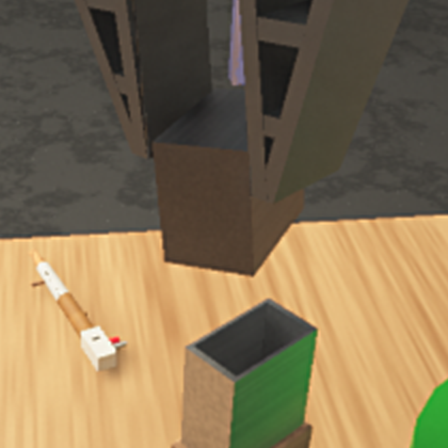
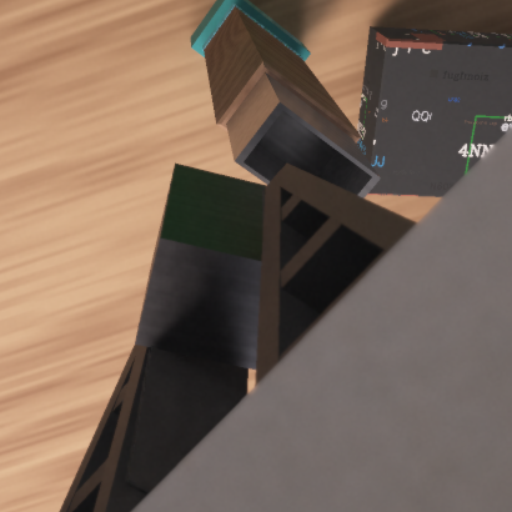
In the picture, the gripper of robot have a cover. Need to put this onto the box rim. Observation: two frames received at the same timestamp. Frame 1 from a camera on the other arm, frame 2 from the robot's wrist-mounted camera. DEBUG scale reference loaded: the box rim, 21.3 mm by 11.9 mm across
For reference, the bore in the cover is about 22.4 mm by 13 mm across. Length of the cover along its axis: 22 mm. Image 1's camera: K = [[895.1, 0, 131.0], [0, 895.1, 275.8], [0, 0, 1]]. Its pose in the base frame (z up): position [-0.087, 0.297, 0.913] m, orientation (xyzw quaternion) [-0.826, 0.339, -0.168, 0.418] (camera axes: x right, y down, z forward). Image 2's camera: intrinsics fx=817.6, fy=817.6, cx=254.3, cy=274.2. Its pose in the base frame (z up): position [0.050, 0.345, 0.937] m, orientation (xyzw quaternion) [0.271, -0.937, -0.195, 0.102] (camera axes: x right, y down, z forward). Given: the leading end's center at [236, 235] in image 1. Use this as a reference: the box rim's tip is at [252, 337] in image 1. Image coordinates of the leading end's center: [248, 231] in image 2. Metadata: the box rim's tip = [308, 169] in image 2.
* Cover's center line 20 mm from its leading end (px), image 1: [231, 128]
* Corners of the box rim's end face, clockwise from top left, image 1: [184, 346], [268, 297], [318, 328], [234, 382]
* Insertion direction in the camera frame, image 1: [0.01, 0.80, 0.59]
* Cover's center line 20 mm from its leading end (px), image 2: [247, 306]
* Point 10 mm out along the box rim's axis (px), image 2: [318, 190]
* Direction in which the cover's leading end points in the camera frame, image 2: [0.00, -0.52, 0.85]
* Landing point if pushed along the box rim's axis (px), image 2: [241, 200]
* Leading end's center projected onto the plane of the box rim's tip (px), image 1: [231, 296]
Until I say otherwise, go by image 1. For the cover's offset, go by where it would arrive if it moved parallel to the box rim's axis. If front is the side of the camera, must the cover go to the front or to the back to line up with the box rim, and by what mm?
To the front, 11 mm.
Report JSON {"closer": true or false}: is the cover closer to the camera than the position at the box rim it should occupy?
{"closer": false}
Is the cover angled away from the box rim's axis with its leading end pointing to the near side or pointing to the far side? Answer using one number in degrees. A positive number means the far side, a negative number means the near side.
-5
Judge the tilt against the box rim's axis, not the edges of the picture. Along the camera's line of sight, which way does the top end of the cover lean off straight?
Away from the camera
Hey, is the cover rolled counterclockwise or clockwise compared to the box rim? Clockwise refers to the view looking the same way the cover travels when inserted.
Counterclockwise
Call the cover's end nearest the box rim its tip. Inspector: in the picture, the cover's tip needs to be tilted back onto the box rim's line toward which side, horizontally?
Left
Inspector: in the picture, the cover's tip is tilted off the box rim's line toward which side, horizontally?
Right
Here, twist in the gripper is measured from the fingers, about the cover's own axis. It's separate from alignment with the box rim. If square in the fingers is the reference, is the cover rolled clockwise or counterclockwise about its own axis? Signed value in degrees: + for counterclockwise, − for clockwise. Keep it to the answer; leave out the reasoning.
23
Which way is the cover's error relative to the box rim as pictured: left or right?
Left
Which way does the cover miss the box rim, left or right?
left
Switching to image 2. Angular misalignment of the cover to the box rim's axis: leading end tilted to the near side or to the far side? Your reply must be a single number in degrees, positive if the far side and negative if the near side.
-5
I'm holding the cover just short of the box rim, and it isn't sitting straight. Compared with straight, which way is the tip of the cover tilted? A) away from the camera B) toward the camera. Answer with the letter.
B
